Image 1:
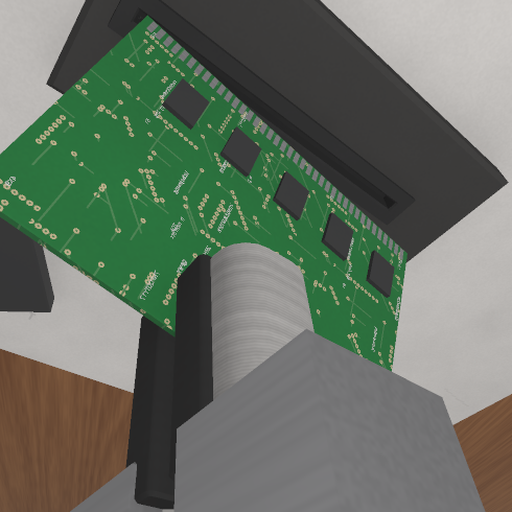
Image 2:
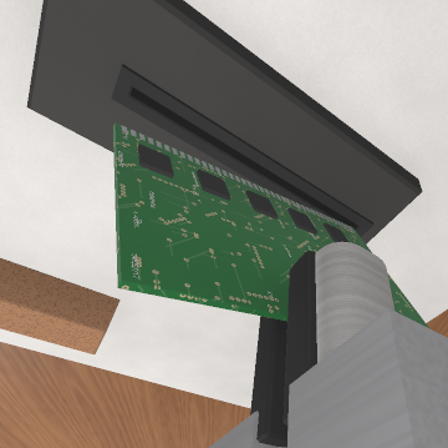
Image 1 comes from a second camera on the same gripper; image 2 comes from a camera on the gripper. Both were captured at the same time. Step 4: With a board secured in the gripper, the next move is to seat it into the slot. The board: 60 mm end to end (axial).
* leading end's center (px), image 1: (289,149)
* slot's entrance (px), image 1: (284,126)
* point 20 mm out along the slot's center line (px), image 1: (296,170)
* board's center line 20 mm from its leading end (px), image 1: (267,201)
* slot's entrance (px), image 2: (261,170)
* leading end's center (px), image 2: (258,188)
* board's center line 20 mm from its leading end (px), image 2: (277,223)
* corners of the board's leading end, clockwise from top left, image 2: (123,125), (349,225), (347,229), (121,131)
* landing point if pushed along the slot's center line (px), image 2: (261,170)
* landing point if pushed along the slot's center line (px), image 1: (283,127)
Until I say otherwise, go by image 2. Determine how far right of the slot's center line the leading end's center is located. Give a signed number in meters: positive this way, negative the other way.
+0.0001
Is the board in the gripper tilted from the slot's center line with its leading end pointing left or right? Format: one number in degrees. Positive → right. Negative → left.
-18.9
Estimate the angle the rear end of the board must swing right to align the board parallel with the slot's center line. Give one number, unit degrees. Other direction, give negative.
-18.9
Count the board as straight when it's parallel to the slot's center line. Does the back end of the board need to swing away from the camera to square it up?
Yes
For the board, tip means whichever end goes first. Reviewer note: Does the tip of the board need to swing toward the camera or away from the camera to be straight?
The tip needs to swing 9.6° toward the camera.
